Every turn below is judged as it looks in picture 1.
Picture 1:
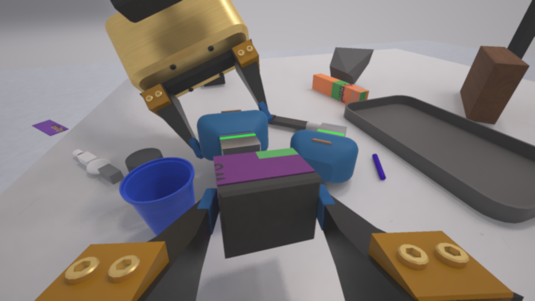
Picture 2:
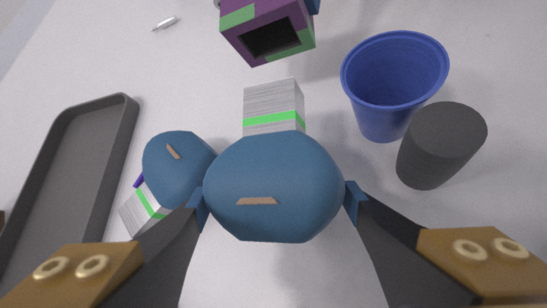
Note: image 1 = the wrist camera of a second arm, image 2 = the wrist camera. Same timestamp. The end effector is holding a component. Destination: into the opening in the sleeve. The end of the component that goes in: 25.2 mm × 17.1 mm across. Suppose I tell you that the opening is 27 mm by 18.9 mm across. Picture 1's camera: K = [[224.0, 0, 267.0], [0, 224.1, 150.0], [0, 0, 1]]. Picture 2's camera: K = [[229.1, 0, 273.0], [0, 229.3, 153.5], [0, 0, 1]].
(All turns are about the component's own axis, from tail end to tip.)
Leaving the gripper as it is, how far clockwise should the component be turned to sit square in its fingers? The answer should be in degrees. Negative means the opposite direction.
-22
